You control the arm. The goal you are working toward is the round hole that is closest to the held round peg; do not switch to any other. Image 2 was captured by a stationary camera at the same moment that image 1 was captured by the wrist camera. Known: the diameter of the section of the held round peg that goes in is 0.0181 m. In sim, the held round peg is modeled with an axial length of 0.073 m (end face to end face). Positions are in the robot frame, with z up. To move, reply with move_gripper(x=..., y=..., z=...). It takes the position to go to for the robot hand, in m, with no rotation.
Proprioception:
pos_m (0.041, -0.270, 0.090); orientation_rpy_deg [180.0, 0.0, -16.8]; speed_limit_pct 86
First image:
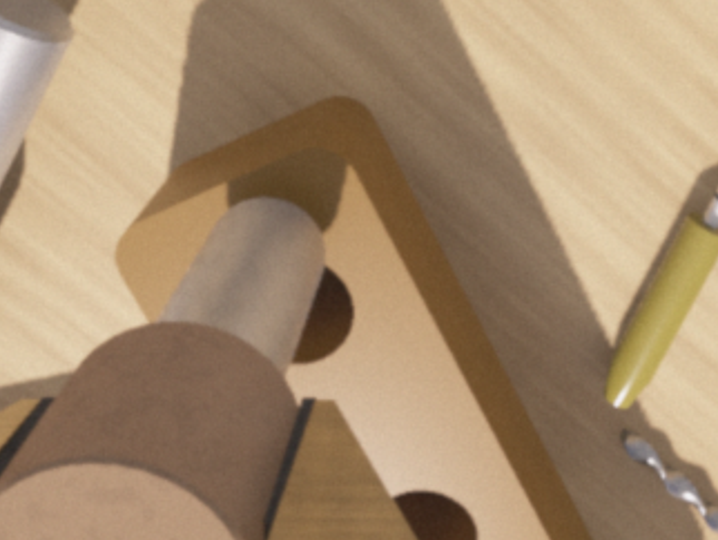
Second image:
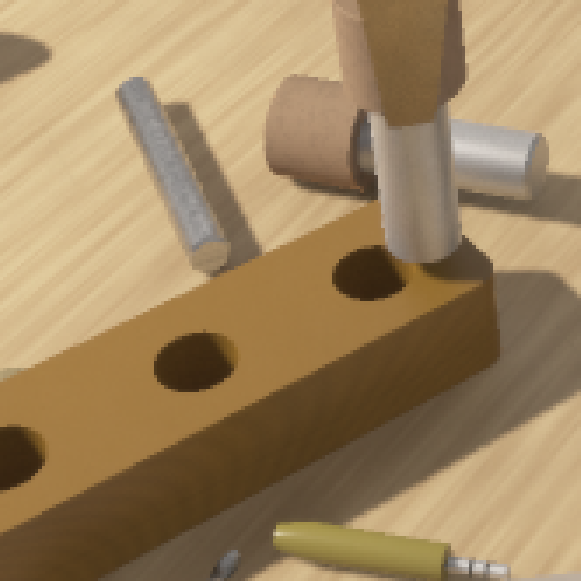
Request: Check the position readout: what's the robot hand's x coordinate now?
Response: 0.041
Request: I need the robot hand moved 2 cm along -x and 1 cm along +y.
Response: move_gripper(x=0.021, y=-0.260, z=0.090)
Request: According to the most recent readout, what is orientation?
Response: [180.0, 0.0, -16.8]
